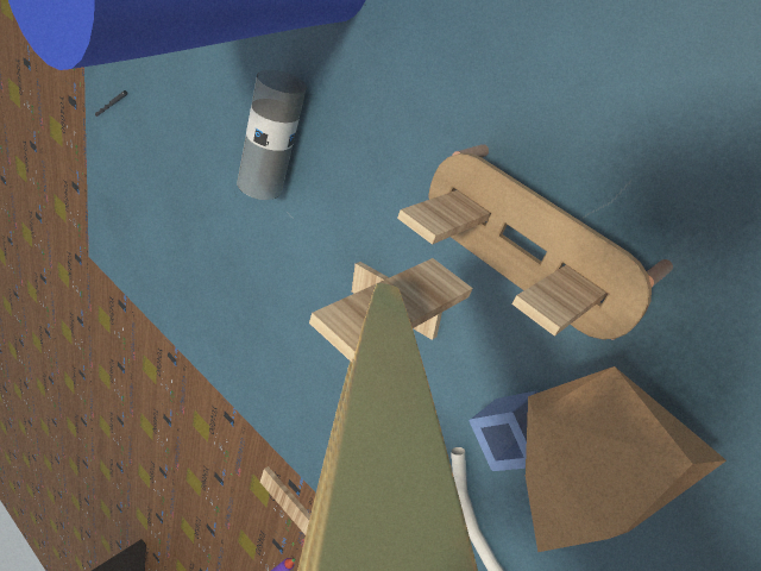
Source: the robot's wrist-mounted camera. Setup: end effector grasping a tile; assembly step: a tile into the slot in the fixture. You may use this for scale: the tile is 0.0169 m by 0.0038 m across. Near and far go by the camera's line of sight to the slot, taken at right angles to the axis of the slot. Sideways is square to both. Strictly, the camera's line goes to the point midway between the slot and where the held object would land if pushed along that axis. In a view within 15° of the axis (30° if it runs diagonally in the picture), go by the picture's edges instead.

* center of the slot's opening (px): [521, 243]
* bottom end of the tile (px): [450, 277]
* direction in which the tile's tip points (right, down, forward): [0.66, -0.30, 0.69]
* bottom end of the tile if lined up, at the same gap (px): [452, 279]
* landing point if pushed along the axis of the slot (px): [520, 242]
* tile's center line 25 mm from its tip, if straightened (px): [401, 302]
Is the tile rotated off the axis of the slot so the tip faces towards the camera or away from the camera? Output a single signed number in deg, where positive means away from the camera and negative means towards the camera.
0
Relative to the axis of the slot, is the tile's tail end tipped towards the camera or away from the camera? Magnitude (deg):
0°
